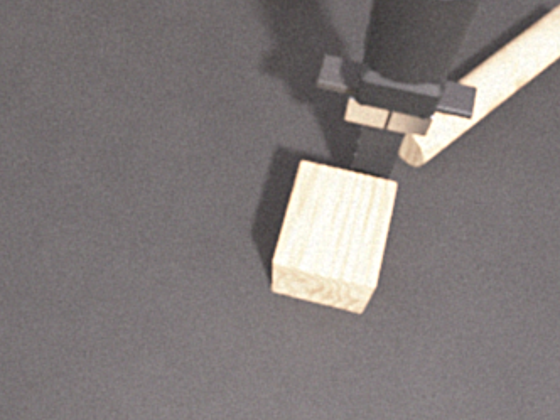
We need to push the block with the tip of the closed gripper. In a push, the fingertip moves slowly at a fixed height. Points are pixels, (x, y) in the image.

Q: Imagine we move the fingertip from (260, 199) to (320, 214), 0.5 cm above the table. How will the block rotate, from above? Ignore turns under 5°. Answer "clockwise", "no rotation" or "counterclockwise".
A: clockwise
